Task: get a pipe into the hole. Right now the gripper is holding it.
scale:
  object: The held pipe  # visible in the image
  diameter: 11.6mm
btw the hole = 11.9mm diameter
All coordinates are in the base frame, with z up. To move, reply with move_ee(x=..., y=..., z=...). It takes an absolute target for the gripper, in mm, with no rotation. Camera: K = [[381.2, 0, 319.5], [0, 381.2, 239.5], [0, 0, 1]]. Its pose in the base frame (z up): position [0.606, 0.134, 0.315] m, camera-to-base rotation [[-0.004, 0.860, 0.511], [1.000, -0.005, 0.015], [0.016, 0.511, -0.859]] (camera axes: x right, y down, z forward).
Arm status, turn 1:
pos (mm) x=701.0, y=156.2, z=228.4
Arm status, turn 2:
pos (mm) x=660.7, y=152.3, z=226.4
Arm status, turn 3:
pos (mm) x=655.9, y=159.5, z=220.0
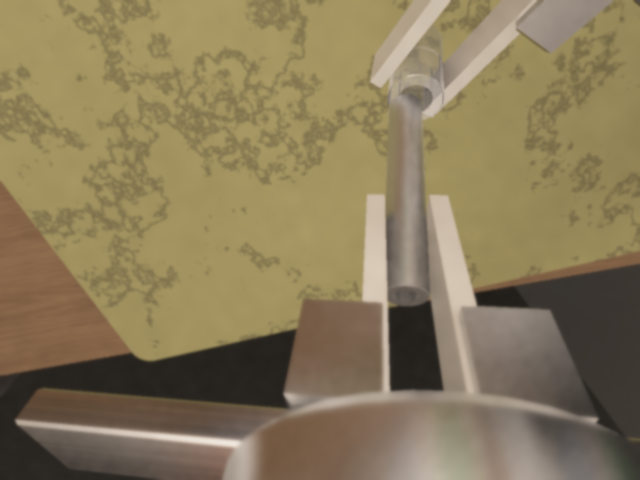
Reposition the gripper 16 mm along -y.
move_ee(x=655.9, y=143.5, z=220.0)
